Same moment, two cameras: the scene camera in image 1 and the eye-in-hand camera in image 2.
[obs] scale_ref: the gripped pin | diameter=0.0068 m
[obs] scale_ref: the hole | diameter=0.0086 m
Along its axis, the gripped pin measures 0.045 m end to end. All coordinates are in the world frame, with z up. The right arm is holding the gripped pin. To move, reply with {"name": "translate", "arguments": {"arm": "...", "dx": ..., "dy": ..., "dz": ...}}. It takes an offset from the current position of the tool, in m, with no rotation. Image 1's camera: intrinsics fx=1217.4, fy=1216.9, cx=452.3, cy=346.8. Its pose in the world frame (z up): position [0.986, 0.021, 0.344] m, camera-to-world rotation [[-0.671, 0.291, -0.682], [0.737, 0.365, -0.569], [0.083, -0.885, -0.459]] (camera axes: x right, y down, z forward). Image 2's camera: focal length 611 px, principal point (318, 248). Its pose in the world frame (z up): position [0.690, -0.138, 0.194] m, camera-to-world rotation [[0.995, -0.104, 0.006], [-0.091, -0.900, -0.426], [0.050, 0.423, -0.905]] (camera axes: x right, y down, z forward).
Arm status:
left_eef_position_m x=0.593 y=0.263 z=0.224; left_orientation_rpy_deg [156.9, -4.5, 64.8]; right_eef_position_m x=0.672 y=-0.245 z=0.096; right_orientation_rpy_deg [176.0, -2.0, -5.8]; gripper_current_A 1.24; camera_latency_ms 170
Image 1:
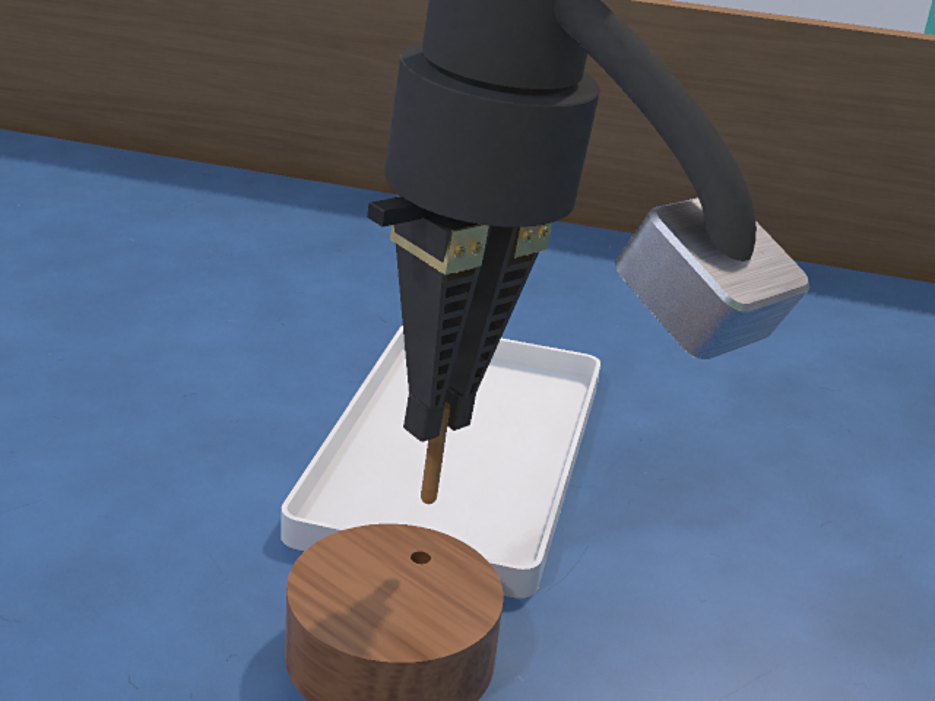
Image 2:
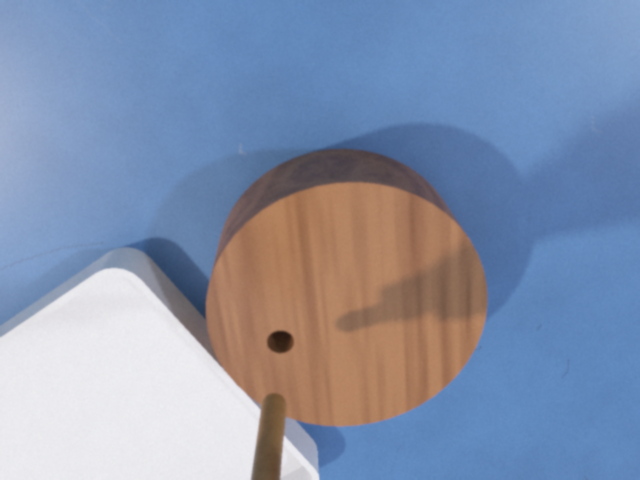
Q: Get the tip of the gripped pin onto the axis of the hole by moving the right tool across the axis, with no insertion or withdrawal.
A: {"name": "translate", "arguments": {"arm": "right", "dx": 0.001, "dy": 0.000, "dz": 0.000}}
